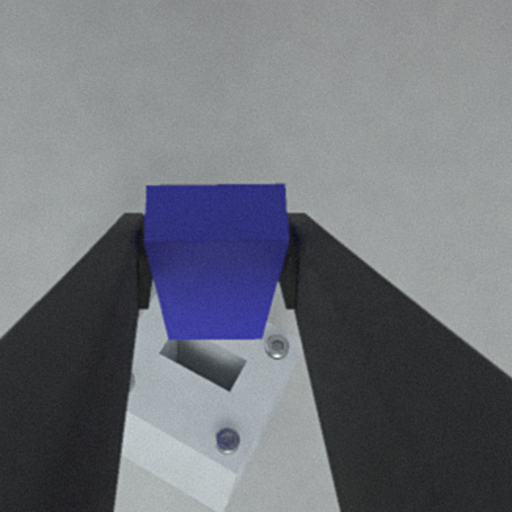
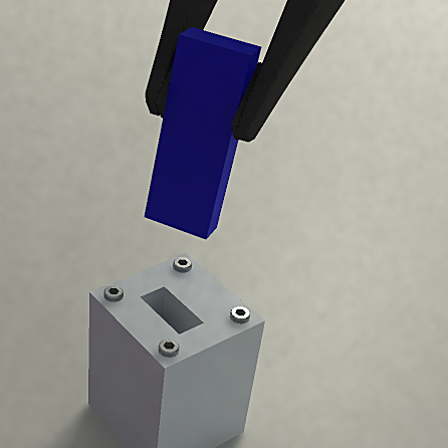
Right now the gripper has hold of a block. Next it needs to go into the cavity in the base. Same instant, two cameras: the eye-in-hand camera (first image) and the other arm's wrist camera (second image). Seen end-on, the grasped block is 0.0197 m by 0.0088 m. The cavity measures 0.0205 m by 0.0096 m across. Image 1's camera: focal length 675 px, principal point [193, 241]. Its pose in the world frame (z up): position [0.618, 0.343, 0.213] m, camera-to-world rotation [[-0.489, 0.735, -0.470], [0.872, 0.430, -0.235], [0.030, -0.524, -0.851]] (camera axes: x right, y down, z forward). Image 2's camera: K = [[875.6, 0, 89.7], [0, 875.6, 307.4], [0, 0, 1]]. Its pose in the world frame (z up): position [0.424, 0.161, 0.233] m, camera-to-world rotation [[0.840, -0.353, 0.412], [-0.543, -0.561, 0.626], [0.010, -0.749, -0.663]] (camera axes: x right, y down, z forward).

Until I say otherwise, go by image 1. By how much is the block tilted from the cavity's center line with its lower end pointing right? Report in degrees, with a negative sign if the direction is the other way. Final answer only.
2

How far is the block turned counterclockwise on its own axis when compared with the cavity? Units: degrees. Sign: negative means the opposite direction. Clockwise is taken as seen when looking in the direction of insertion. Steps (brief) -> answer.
Across its lower end, its midline runs from [168, 320] to [261, 319]
Matched to the cavity, that would run from [174, 298] to [256, 341]
So it's rolled about 29° counterclockwise
=> 29

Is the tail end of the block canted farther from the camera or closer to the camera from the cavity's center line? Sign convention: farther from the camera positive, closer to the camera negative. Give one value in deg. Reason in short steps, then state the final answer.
If it were straight, the block would be seen about 25° from end-on
It's seen about 16° from end-on
Its tail end leans 25 - 16 = 9° closer to the camera, so its lower end points farther from the camera
=> -9

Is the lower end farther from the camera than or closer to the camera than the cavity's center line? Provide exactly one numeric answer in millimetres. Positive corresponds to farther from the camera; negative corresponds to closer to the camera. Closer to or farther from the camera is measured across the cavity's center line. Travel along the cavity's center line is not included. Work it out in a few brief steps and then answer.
Image 1: lower end at [214, 319], cavity at [203, 357]
Image 2: lower end at [180, 222], cavity at [171, 309]
Let g be the gap along the axis, d the offset away from image 1's camera, and s the offset to the right in image 1
s ≈ 1.7 mm
In image 1 it looks 8.1 mm out along the axis: 0.38 g + 0.93 d - 0.01 s = 8.1
In image 2 it looks 25.6 mm out along the axis: 0.75 g - 0.59 d + 0.3 s = 25.6
Solving: g = 30.5 mm, d = -3.7 mm
=> -3.7
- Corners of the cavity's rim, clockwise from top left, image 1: [177, 323], [247, 360], [230, 392], [158, 353]
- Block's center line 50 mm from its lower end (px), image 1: [215, 223]
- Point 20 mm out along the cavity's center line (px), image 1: [206, 324]
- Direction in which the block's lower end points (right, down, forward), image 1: [0.03, 0.38, 0.92]
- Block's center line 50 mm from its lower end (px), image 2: [217, 55]
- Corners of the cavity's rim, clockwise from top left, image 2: [139, 296], [164, 286], [204, 322], [179, 334]
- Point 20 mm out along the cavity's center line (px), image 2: [176, 259]
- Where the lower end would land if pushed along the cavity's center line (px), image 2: [172, 301]
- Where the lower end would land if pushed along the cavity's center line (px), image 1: [208, 371]

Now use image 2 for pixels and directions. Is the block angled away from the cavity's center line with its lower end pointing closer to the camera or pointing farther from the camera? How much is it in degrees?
Closer, 7°

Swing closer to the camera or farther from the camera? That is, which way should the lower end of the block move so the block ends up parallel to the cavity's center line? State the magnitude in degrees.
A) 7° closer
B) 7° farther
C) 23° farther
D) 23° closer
B
